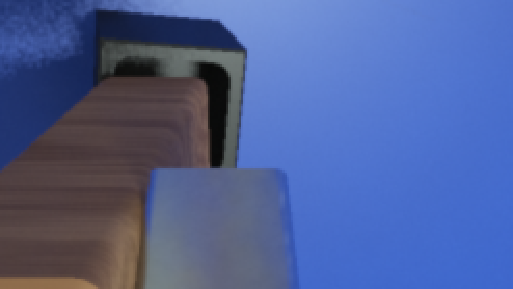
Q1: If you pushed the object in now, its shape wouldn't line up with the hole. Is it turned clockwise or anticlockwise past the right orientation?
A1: It's turned anticlockwise past it.

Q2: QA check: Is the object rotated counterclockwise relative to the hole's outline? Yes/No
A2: Yes

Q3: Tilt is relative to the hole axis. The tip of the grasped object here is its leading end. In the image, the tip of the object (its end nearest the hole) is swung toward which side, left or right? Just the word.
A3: right

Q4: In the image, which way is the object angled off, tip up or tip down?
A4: Tip down

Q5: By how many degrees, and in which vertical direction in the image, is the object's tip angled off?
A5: 2° down

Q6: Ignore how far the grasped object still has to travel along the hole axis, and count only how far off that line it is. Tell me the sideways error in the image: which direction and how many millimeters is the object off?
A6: Left, 2 mm

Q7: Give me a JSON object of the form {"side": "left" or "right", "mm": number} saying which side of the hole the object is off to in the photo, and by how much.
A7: {"side": "left", "mm": 2}
